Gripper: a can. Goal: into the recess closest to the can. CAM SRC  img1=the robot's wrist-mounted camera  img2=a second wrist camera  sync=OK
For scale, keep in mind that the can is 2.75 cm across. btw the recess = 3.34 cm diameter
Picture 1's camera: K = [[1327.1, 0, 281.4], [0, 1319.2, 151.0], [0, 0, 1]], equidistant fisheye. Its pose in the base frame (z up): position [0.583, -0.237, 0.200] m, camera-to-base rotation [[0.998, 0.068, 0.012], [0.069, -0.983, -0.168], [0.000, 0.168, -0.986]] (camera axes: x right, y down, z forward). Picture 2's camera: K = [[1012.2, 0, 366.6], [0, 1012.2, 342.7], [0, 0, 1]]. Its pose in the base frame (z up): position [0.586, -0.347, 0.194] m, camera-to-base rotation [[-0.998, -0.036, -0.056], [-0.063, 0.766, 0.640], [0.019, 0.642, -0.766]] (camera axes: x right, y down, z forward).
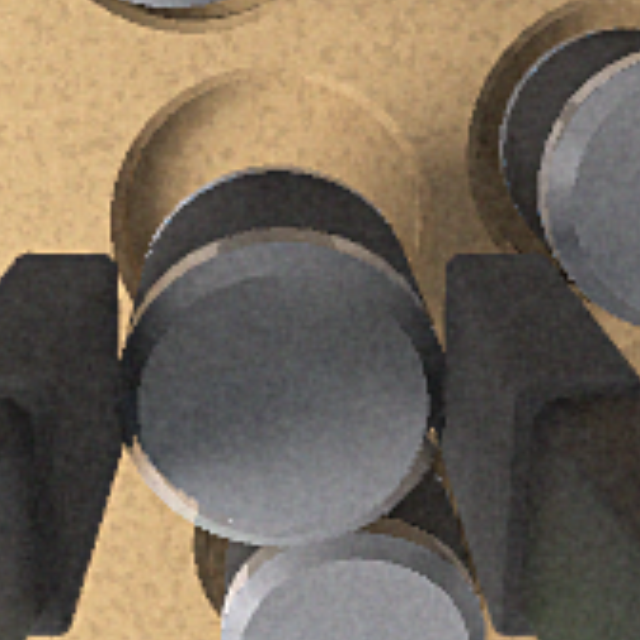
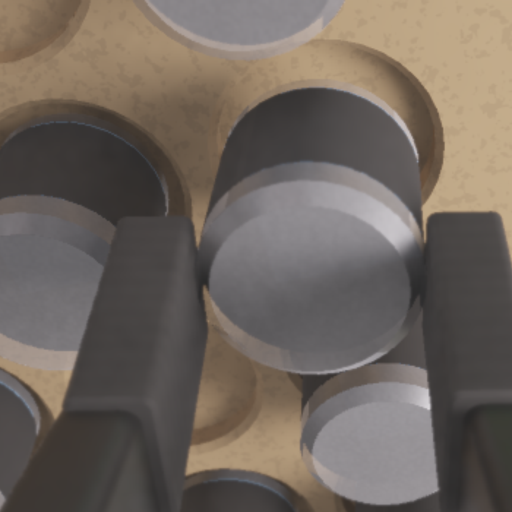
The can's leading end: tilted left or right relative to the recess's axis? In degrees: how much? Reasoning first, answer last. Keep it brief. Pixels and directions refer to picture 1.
Leading end at [275, 289]
30 mm back along its center line: [283, 402]
If it were straight, that would be at [273, 388]
The difference has a component of 9.2 px right
At about 12.26 px/mm, that's 9.2 / 12.26 = 0.8 mm
Its back end leans asin(0.8 / 30) = 2° that way, so its leading end points left
Answer: 2 degrees left

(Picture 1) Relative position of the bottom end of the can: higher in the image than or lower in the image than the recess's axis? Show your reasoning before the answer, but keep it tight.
Leading end at [275, 289], recess at [271, 226]
Gap along the axis ≈ 11.0 mm
Pushed straight in, it lands at [276, 262]
Its miss has a component of 35.9 px down in the image
Scale that way ≈ 8.7 px/mm
Offset = 35.9 / 8.7 = 4.1 mm
Answer: lower

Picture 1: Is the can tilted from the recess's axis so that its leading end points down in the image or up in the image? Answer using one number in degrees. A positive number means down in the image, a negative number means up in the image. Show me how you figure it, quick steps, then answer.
Leading end at [275, 289]
30 mm back along its center line: [283, 402]
If it were straight, that would be at [273, 388]
The difference has a component of 14.5 px down in the image
At about 11.37 px/mm, that's 14.5 / 11.37 = 1.3 mm
Its back end leans asin(1.3 / 30) = 2° that way, so its leading end points up in the image
Answer: -2
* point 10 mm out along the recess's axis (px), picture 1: [270, 248]
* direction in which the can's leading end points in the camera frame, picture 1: [-0.02, -0.21, 0.98]
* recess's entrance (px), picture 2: [326, 152]
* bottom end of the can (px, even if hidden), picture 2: [321, 165]
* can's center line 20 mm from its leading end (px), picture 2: [314, 239]
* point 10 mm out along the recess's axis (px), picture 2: [325, 186]
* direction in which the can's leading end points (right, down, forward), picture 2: [0.01, -0.61, 0.79]
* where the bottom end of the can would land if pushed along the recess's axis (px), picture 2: [322, 127]
